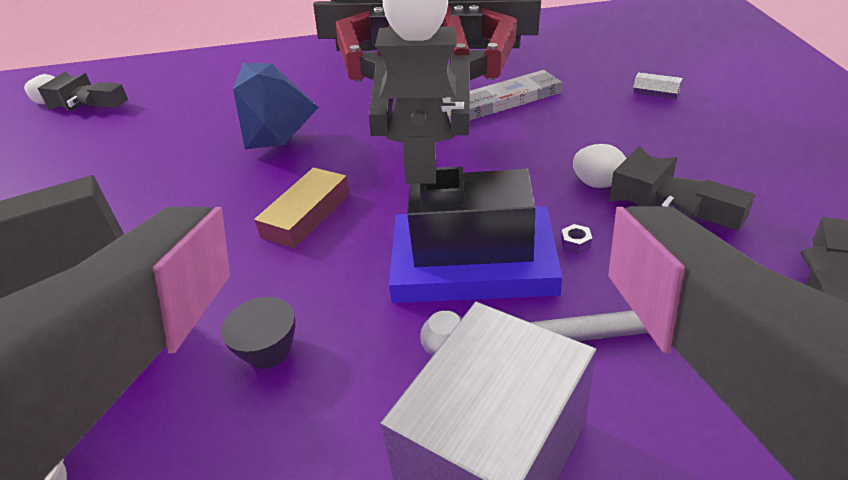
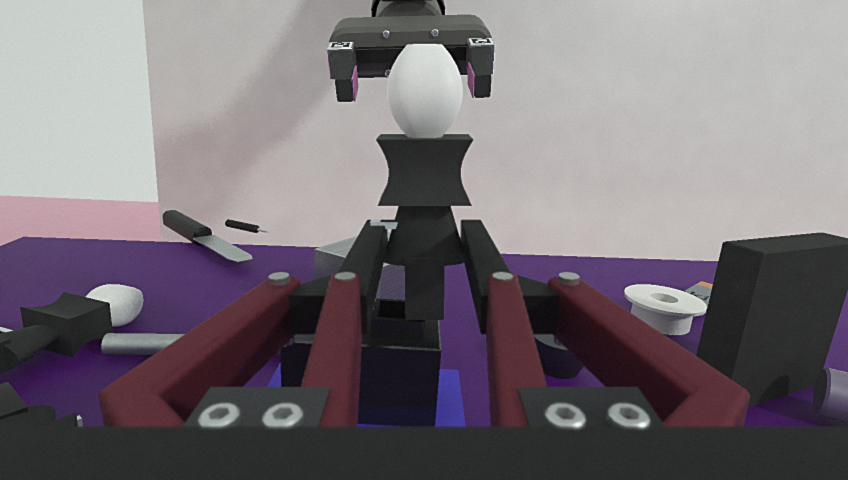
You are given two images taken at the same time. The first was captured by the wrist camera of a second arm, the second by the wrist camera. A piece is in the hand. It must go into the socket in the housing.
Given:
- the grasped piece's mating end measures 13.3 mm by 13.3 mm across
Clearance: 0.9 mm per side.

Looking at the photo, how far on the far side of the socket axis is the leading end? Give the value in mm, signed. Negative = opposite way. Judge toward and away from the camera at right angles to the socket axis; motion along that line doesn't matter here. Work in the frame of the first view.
3

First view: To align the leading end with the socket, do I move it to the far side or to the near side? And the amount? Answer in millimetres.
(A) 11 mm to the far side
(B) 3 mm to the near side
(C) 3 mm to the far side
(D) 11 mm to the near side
B
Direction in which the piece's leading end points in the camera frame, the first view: [0.03, 0.78, 0.62]
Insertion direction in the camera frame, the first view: [0.09, 0.77, 0.64]
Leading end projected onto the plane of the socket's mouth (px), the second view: [424, 314]
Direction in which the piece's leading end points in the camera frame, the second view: [0.00, 0.96, 0.29]
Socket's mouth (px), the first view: [441, 179]
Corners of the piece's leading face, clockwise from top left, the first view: [407, 168], [435, 167], [435, 183], [405, 183]
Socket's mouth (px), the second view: [399, 309]
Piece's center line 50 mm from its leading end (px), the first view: [417, 65]
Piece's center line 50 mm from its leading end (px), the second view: [424, 172]
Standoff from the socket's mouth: 1 mm

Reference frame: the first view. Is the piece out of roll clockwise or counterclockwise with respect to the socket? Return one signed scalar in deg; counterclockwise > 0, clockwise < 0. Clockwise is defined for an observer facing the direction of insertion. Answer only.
0

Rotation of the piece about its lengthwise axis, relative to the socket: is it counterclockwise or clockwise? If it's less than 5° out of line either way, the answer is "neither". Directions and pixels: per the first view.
neither
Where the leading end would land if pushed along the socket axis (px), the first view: [421, 176]
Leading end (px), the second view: [424, 312]
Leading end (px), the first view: [421, 175]

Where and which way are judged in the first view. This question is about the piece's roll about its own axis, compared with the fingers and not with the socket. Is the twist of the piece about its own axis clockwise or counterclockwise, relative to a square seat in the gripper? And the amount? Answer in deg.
0°
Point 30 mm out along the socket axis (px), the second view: [403, 229]
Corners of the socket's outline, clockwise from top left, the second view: [380, 300], [420, 302], [420, 319], [376, 317]
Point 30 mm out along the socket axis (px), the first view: [436, 117]

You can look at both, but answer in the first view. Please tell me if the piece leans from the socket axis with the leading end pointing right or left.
Left

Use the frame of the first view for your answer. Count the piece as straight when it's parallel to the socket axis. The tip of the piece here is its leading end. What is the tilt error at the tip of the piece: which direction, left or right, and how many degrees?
Left, 4°

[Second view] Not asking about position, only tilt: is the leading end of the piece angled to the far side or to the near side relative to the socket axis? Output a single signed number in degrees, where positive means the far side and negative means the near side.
1
